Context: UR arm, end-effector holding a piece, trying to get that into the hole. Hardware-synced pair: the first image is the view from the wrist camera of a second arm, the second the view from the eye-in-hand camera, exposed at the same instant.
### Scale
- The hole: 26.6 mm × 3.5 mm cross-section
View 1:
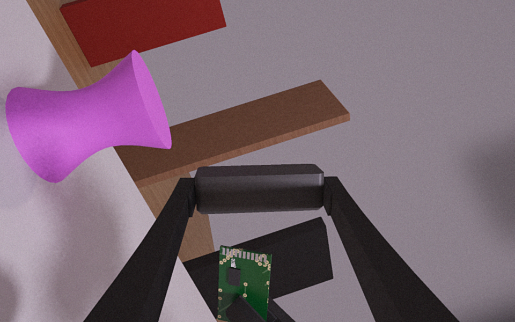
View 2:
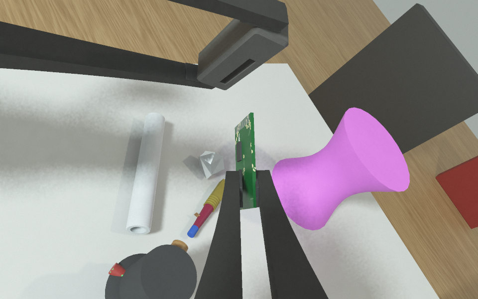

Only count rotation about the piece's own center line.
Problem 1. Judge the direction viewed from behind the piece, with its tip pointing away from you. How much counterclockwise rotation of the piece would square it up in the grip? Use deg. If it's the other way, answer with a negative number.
17
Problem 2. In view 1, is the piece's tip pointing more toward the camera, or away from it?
Toward
